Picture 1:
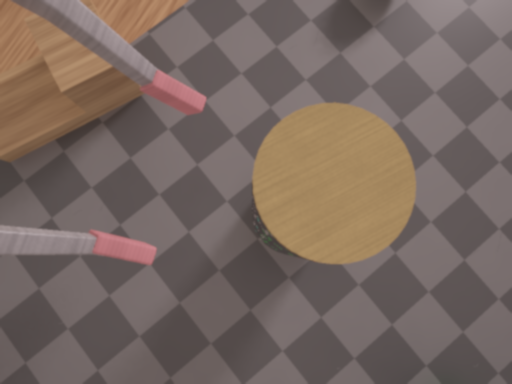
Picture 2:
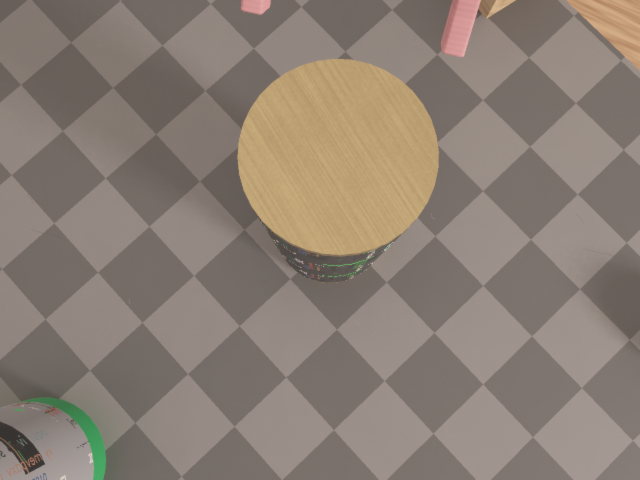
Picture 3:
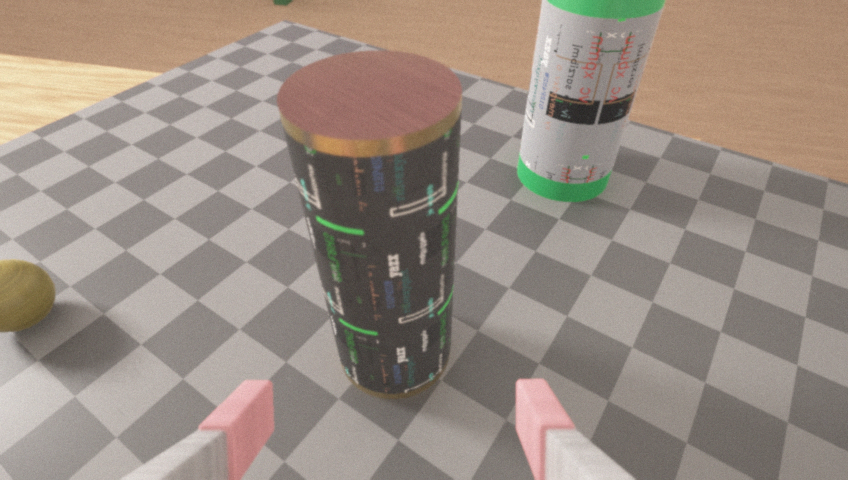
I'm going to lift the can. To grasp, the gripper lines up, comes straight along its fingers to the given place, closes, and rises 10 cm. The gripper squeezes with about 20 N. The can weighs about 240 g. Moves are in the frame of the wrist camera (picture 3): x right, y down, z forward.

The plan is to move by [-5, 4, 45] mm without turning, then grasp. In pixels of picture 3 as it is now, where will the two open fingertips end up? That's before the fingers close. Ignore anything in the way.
[298, 374] and [480, 374]

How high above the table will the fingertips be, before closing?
39 mm

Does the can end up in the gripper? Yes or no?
No
